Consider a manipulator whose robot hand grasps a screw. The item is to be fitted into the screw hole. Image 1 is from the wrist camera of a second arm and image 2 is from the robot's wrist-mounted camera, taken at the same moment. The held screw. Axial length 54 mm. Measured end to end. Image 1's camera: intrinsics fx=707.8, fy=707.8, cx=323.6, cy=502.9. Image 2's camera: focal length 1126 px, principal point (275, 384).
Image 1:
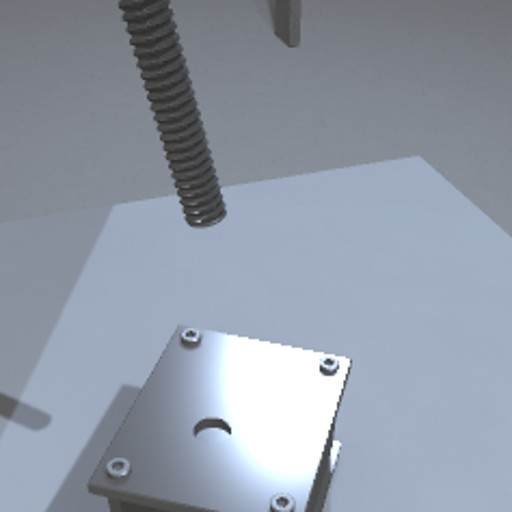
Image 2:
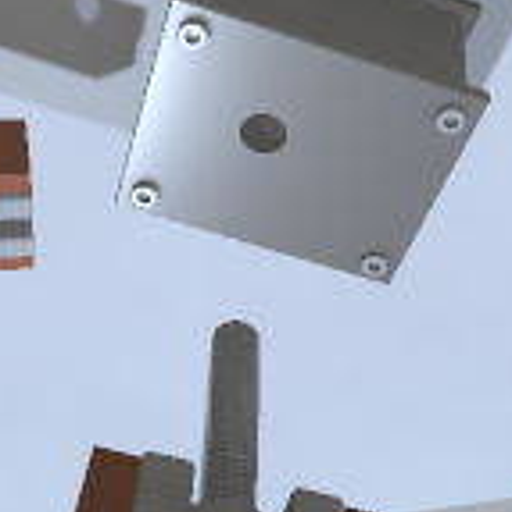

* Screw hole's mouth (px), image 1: (212, 430)
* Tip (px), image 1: (207, 218)
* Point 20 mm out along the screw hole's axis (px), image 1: (208, 367)
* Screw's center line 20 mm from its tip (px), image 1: (173, 101)
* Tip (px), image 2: (235, 339)
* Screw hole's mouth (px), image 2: (263, 133)
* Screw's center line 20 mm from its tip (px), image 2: (231, 411)
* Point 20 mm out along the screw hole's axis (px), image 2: (253, 197)
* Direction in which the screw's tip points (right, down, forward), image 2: [0.00, -0.56, 0.83]
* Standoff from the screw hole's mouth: 55.3 mm
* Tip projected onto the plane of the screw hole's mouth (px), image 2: (265, 140)
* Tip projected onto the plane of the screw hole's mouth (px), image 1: (218, 429)
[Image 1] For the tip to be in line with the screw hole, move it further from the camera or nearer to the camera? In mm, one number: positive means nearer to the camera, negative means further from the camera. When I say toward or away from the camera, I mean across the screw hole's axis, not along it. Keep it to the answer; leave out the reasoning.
0.3
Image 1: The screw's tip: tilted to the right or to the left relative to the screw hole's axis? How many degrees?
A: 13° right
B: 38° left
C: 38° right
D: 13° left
A
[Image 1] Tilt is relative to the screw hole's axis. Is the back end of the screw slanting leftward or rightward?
It slants leftward.
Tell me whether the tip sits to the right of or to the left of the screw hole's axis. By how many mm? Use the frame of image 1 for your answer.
1.5 mm right
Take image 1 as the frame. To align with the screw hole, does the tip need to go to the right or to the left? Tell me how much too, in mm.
1.5 mm left
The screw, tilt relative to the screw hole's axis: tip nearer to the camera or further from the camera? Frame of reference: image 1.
Nearer
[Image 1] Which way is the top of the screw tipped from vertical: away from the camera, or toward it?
away
